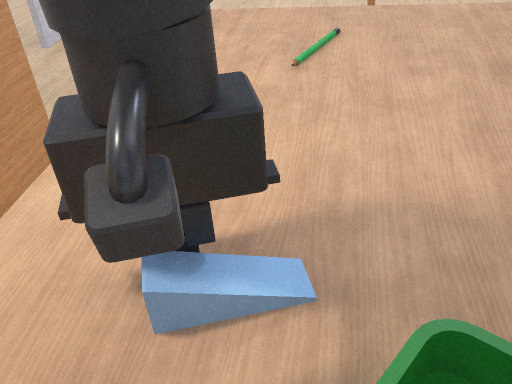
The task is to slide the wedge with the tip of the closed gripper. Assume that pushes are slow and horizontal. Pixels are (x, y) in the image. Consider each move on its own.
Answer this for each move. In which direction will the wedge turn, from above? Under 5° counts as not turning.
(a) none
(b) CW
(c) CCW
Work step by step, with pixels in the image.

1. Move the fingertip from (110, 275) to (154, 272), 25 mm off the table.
Center of mass: (208, 286)
Looking along the push, its line passes 2 mm left of the center of mass.
That leaves almost no lever to turn it.
Answer: a

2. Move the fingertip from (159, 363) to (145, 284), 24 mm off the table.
Center of mass: (208, 286)
Looking along the push, its line passes 35 mm left of the center of mass.
Pushing on the left turns it clockwise.
Answer: b

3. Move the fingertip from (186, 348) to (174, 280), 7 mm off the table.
Center of mass: (208, 286)
Looking along the push, its line passes 19 mm left of the center of mass.
Pushing on the left turns it clockwise.
Answer: b

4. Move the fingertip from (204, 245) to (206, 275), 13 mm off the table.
Center of mass: (208, 286)
Looking along the push, its line passes 1 mm right of the center of mass.
That leaves almost no lever to turn it.
Answer: a

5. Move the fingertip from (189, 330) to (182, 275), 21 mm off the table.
Center of mass: (208, 286)
Looking along the push, its line passes 14 mm left of the center of mass.
Pushing on the left turns it clockwise.
Answer: b

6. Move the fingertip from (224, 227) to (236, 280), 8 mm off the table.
Center of mass: (208, 286)
Looking along the push, its line passes 18 mm left of the center of mass.
Pushing on the left turns it clockwise.
Answer: b
